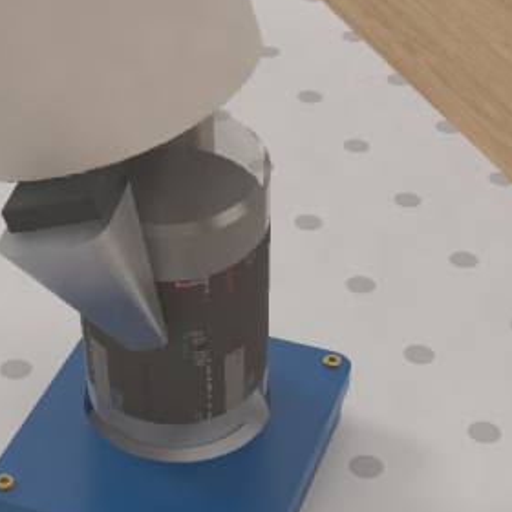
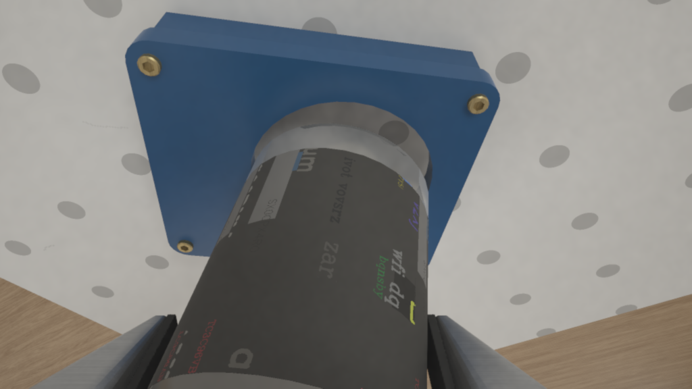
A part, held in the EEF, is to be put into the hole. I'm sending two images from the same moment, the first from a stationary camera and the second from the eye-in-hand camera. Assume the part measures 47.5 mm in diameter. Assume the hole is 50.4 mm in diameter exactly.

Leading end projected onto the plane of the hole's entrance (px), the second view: (339, 180)
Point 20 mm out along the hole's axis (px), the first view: (178, 339)
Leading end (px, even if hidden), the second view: (339, 192)
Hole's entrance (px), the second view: (341, 180)
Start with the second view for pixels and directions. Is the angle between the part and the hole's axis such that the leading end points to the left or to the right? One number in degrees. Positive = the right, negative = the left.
8
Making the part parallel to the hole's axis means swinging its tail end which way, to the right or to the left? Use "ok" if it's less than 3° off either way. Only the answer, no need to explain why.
Right
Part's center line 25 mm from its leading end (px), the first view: (174, 318)
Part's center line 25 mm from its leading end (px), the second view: (322, 266)
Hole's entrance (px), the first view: (178, 398)
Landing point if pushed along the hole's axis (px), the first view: (177, 399)
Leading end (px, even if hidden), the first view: (178, 384)
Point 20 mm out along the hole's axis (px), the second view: (341, 234)
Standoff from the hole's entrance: 5 mm
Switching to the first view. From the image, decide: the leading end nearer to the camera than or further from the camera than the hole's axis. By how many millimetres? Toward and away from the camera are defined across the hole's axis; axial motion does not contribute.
1 mm nearer
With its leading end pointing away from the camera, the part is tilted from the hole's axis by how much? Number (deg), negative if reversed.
8
